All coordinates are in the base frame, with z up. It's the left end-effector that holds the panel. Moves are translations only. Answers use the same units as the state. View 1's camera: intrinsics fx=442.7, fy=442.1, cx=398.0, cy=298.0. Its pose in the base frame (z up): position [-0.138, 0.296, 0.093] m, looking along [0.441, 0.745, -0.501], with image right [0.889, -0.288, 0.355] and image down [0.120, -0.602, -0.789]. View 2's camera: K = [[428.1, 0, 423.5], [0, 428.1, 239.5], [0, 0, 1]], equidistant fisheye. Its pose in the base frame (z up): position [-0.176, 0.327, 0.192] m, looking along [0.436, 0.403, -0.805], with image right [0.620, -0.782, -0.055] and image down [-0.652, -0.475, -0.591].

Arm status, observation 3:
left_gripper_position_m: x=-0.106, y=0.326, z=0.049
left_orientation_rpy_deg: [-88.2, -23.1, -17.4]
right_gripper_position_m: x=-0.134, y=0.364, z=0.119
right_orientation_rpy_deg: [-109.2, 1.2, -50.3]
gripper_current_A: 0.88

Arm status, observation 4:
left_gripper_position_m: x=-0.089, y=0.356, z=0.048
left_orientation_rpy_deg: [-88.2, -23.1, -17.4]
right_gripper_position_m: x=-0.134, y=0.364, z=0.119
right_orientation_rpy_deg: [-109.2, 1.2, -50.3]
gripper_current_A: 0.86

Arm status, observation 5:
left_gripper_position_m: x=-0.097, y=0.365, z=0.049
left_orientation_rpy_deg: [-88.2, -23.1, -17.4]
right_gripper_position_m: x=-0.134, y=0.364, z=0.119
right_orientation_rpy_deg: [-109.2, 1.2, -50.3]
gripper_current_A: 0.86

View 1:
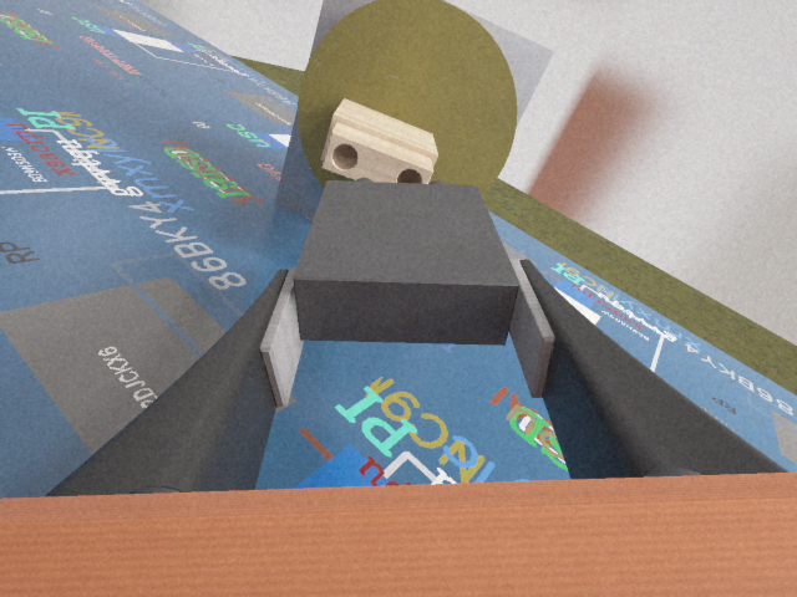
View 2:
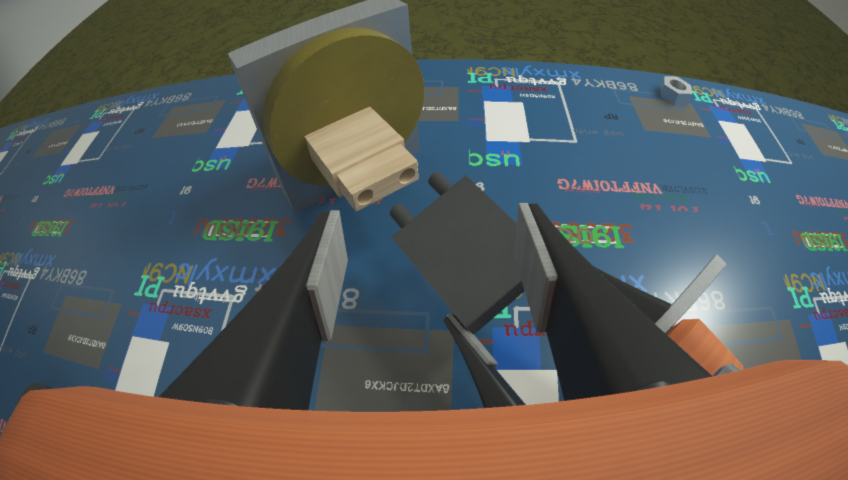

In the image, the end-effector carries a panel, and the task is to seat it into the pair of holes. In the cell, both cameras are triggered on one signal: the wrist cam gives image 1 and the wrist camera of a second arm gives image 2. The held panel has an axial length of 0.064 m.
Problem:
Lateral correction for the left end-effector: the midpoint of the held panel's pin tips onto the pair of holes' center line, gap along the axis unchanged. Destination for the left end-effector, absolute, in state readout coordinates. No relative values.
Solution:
x=-0.105, y=0.367, z=0.049
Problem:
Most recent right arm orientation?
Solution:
[-109.2, 1.2, -50.3]
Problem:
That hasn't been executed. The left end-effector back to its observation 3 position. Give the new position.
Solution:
x=-0.106, y=0.326, z=0.049
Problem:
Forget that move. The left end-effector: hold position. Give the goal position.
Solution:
x=-0.097, y=0.365, z=0.049
